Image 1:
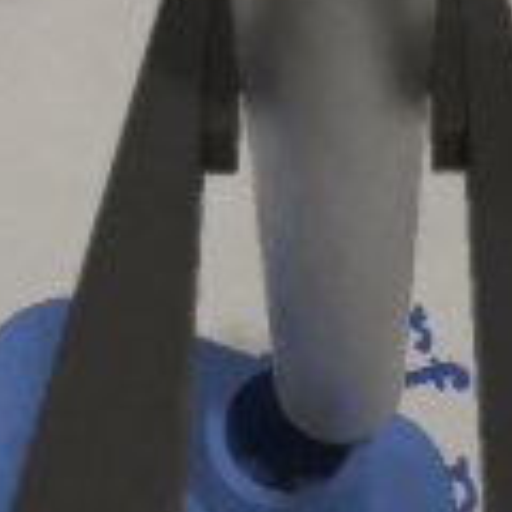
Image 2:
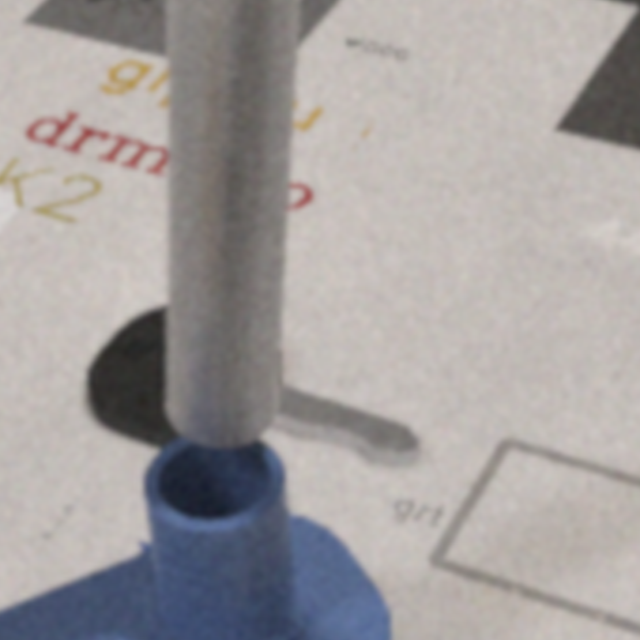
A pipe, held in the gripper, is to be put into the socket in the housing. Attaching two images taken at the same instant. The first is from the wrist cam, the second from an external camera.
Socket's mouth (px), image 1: (289, 427)
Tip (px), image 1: (340, 376)
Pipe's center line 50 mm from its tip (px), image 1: (337, 216)
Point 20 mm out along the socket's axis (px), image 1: (286, 345)
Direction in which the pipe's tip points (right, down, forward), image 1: [-0.01, 0.48, 0.88]
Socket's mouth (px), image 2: (214, 479)
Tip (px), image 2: (222, 404)
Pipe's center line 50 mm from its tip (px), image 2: (231, 71)
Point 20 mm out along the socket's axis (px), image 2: (198, 348)
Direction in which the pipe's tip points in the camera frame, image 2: [-0.03, 0.71, 0.70]
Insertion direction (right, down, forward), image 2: [0.07, 0.78, 0.62]
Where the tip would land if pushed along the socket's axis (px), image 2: (226, 445)
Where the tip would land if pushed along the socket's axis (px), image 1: (340, 402)
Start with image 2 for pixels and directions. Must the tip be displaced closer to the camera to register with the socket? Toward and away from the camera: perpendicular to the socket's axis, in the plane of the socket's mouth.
Yes
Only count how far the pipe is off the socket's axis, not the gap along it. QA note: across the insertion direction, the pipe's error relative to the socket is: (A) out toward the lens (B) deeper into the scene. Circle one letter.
B
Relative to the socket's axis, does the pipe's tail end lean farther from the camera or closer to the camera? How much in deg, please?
Closer, 6.4°
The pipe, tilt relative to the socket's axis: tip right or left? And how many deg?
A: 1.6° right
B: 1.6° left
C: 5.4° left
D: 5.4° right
C
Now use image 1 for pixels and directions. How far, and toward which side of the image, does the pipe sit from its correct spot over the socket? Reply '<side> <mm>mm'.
right 5.0mm
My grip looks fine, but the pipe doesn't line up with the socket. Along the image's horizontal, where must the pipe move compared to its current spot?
To the left of it.
